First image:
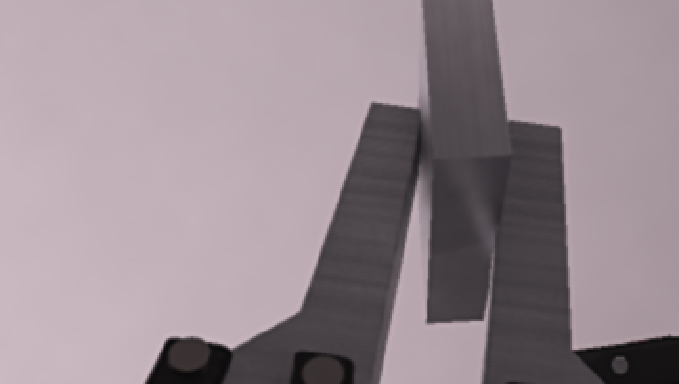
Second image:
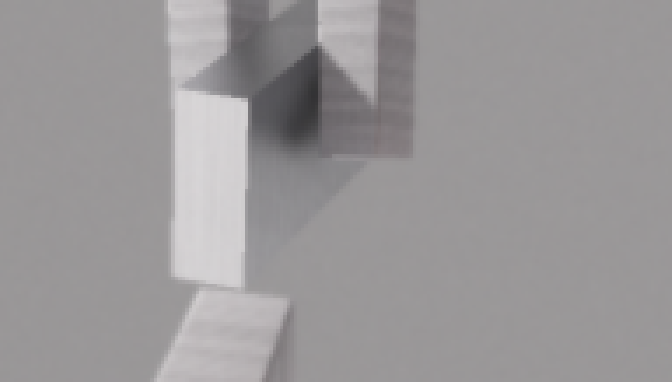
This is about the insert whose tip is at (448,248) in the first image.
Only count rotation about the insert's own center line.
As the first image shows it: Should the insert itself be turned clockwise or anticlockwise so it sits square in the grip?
Clockwise
